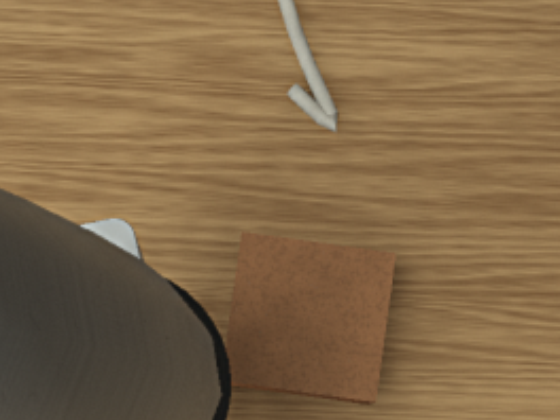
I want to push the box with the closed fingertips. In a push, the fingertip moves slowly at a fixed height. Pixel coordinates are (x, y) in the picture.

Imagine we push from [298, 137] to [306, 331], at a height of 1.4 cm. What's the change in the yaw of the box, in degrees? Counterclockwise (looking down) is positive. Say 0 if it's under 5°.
0

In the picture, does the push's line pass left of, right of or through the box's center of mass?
Through it

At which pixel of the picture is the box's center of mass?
[306, 319]
